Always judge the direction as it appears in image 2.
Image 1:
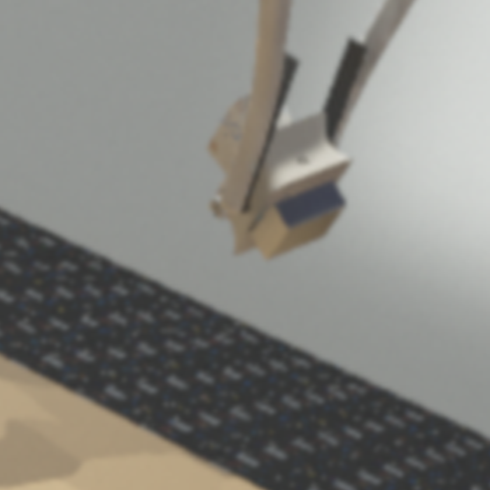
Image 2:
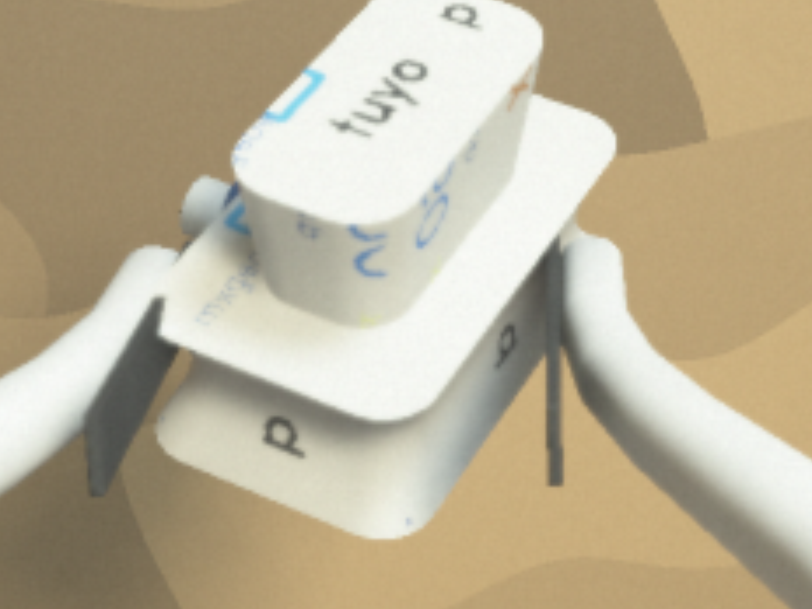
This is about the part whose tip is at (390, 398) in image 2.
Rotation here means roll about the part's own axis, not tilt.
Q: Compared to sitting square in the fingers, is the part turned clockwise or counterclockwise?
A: Clockwise
